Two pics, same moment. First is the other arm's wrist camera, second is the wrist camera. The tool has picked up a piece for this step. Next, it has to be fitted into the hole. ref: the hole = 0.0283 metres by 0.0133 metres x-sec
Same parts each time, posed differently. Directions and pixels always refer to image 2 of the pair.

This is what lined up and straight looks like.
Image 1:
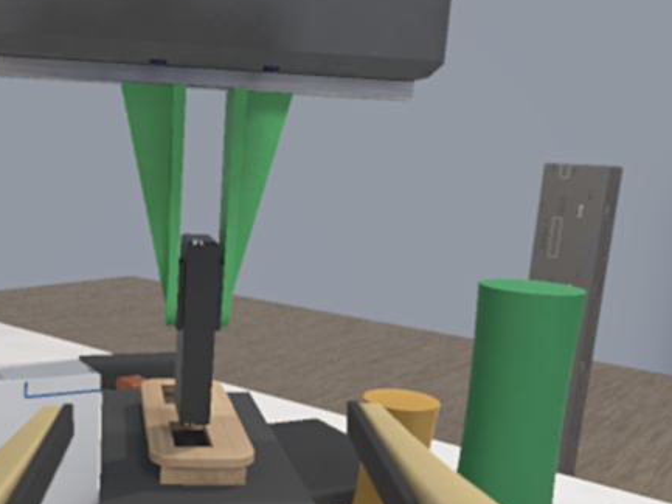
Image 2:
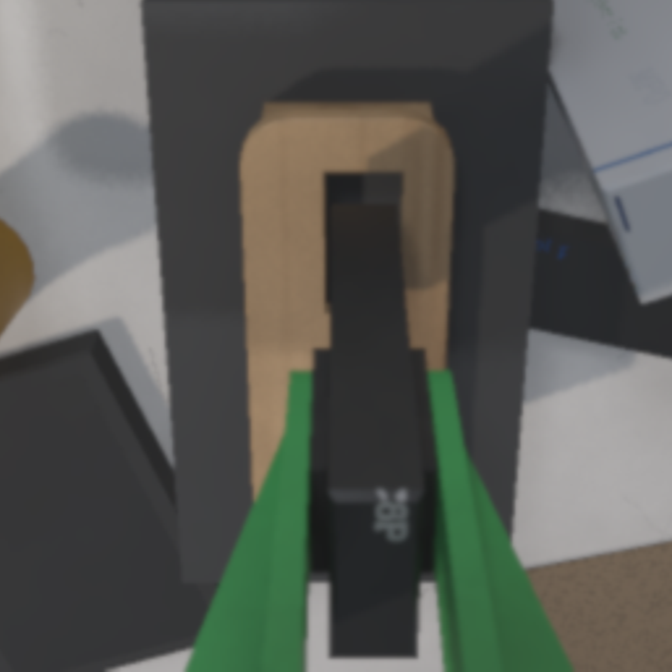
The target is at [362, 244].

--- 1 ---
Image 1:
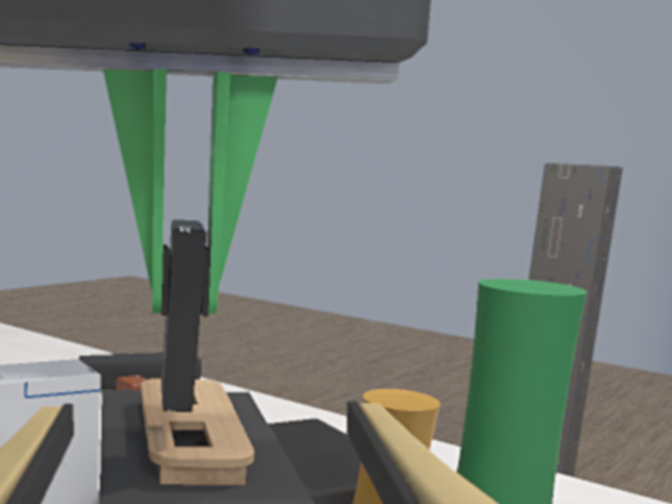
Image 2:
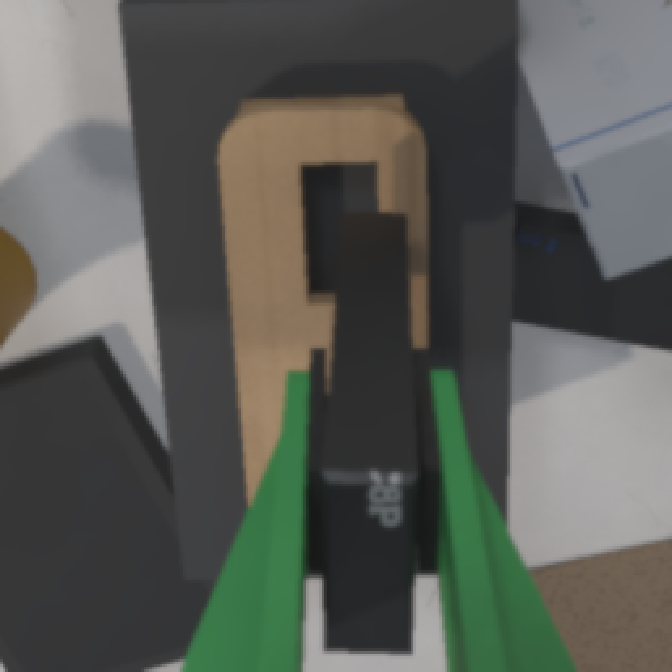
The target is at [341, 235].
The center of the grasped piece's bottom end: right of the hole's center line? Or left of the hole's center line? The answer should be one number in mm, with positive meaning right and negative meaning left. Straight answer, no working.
5

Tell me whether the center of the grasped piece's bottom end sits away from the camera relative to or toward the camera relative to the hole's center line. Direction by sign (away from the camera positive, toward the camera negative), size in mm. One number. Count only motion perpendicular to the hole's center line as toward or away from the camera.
1

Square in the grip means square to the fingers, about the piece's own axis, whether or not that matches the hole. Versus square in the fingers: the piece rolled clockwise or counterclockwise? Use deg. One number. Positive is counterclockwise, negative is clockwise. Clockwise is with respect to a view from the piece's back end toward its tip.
0

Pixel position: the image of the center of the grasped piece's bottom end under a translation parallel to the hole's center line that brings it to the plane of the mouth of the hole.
[372, 242]

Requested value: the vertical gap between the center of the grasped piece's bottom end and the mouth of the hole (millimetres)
12 mm

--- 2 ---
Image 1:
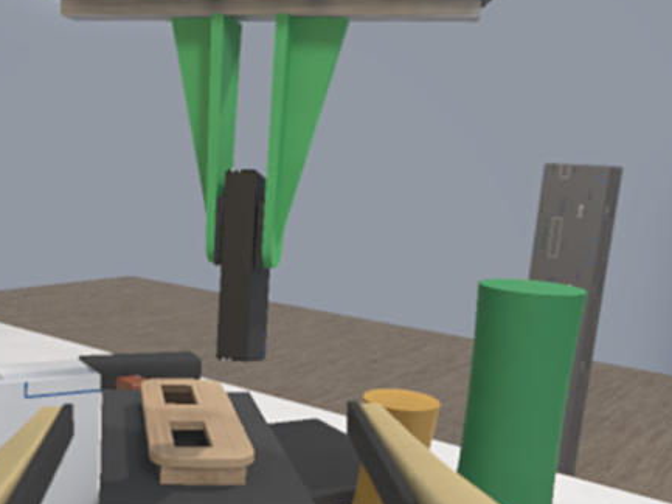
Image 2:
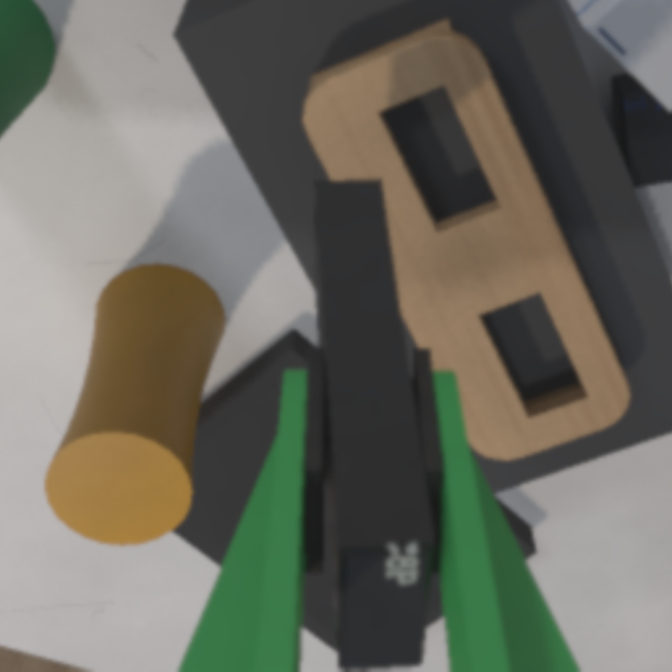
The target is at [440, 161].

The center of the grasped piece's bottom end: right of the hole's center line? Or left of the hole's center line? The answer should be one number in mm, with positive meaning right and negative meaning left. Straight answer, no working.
-17

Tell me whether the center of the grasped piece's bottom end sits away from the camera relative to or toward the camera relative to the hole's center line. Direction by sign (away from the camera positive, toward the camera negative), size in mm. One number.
-4

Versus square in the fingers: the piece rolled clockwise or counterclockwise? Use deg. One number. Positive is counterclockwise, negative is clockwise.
0

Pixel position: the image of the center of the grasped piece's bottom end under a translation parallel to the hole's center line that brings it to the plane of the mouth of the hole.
[345, 150]

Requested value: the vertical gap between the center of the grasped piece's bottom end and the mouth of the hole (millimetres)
29 mm

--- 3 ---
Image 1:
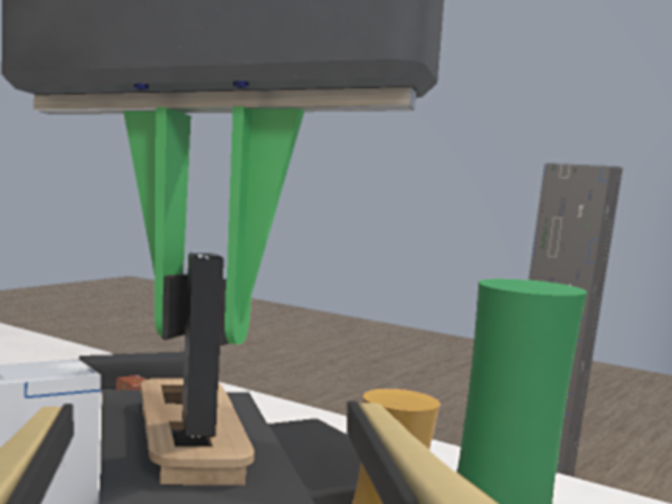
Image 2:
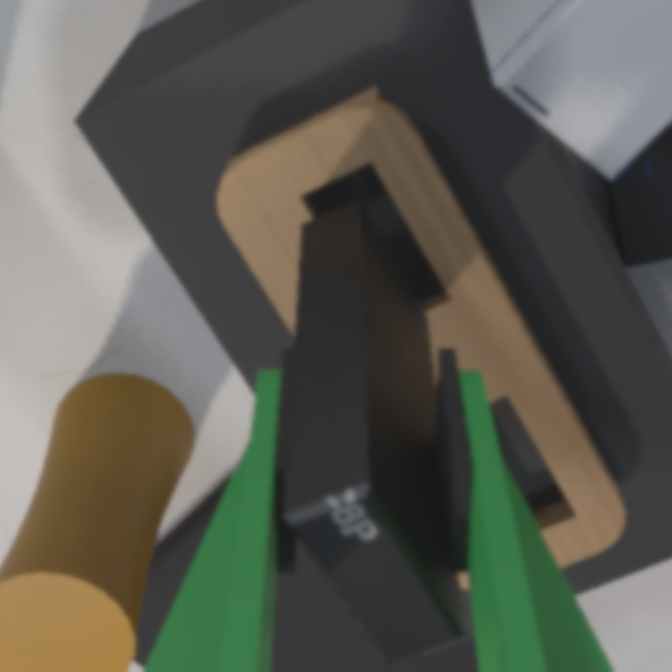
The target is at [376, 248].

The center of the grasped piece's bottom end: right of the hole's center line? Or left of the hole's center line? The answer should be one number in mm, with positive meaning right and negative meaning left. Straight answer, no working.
-2

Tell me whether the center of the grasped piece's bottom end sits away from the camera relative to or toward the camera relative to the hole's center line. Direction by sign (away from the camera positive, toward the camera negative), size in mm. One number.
3

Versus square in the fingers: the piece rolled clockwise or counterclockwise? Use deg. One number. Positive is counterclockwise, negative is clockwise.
27

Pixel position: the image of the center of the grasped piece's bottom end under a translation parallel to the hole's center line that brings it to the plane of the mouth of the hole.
[365, 265]

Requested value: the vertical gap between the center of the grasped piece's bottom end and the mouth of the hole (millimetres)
1 mm

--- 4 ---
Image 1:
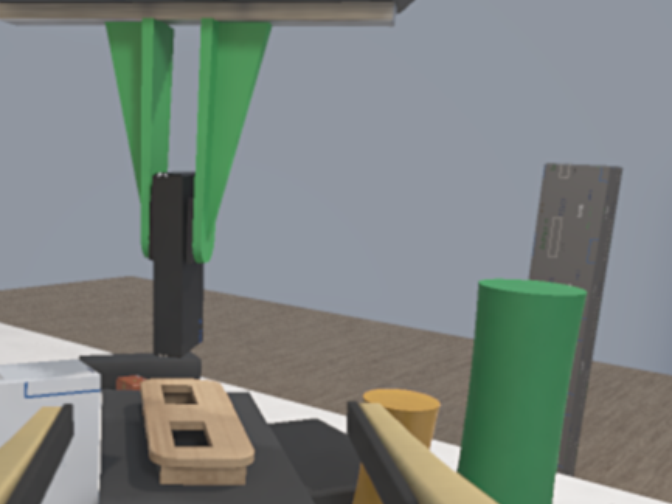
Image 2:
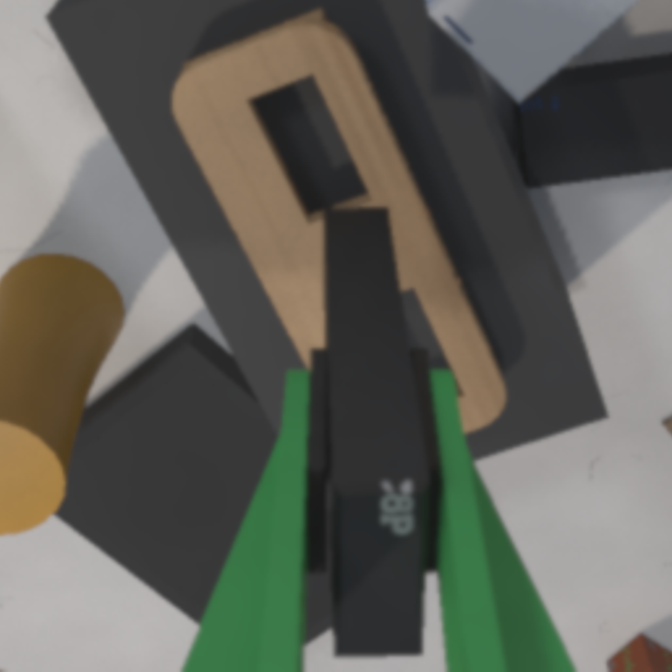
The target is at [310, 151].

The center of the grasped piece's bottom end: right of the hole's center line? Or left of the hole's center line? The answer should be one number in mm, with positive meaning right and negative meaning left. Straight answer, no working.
8

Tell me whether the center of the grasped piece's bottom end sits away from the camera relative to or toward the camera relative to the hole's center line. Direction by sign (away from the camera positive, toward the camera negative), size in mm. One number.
8

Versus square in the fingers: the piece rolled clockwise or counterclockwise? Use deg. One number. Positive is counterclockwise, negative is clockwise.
0

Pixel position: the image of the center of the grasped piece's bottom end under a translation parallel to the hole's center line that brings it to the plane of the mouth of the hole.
[353, 189]

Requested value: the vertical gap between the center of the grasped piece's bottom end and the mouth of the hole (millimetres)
28 mm

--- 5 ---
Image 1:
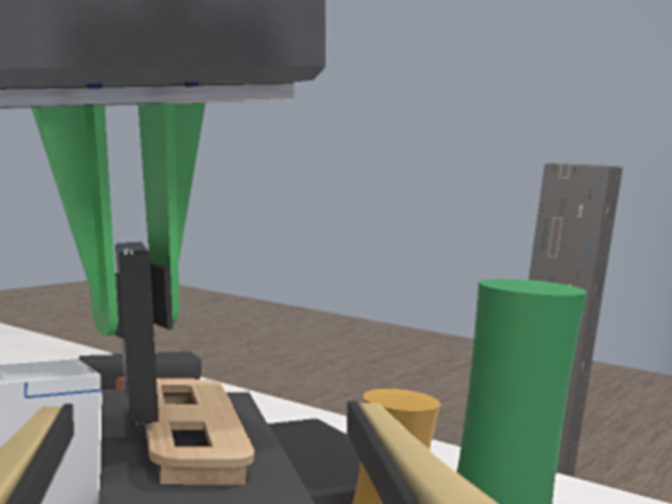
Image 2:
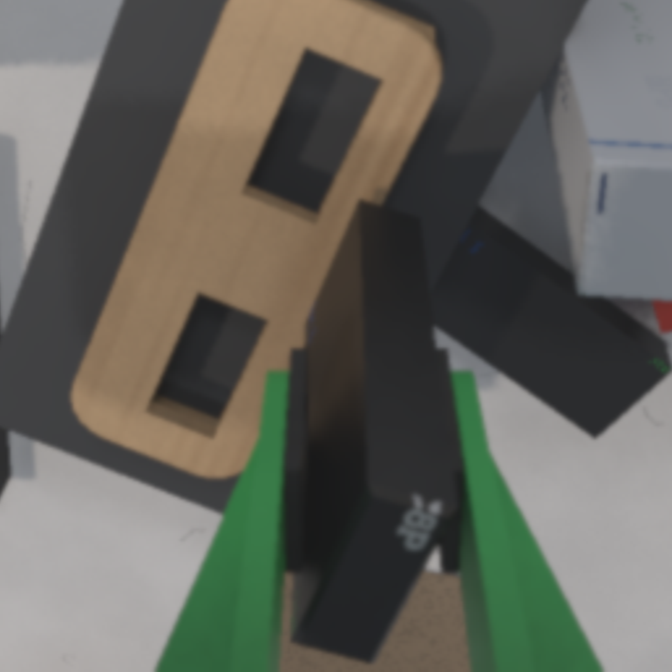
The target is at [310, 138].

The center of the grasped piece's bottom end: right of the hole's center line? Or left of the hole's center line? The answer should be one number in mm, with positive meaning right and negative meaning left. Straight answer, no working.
12

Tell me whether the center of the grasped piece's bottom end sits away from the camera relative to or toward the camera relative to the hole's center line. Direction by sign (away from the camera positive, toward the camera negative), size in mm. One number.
21

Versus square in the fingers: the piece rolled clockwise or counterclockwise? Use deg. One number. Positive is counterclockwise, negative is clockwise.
-20

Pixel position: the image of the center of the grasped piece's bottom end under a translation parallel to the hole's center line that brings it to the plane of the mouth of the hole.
[362, 262]

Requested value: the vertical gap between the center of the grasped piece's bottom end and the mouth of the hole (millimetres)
2 mm
